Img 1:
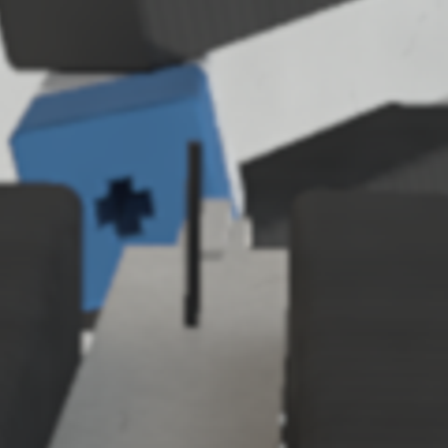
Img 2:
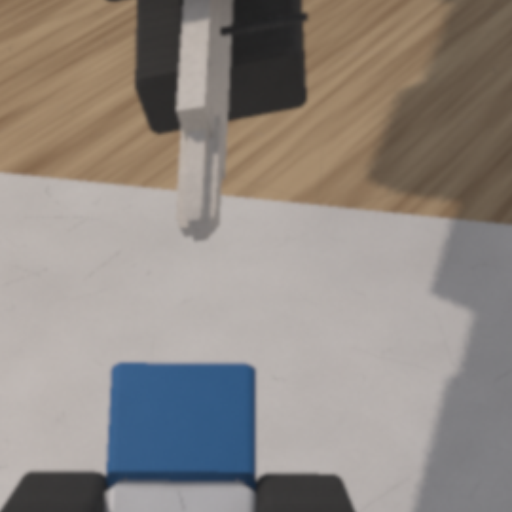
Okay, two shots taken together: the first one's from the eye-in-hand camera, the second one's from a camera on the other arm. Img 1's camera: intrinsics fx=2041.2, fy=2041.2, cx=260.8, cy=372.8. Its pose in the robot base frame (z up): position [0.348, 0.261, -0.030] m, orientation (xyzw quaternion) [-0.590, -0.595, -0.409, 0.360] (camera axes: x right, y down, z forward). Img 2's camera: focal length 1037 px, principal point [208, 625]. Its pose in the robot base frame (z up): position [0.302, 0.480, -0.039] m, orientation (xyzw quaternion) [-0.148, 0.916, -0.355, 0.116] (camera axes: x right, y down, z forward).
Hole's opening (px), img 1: [122, 207]
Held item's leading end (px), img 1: [218, 227]
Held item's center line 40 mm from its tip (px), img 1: [175, 425]
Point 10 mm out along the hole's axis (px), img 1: [111, 244]
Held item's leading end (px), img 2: [197, 230]
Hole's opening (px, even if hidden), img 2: [185, 400]
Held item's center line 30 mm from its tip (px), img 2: [208, 22]
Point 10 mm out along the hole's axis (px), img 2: [186, 322]
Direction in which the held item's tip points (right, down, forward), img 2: [-0.04, 0.93, -0.36]
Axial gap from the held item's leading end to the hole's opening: 16 mm
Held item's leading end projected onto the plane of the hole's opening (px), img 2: [194, 356]
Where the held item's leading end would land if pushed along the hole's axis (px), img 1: [225, 172]
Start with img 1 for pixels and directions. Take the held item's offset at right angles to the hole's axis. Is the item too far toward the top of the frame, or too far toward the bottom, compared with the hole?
Too far toward the top
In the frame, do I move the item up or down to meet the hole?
down
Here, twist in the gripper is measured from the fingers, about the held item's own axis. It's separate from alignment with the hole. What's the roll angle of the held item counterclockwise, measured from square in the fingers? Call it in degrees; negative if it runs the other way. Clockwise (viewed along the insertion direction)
0
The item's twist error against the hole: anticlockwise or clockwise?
The twist error is clockwise.
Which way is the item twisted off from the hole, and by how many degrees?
Clockwise, 13°
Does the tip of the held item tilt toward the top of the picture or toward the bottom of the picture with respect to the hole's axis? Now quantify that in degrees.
Down, 1°
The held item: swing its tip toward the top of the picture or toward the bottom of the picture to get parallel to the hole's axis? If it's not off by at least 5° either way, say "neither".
neither
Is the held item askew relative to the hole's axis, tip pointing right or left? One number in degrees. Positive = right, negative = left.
1
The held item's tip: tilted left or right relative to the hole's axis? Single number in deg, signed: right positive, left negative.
1
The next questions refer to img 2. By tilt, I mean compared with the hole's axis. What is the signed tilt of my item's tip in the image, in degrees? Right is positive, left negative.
-2°
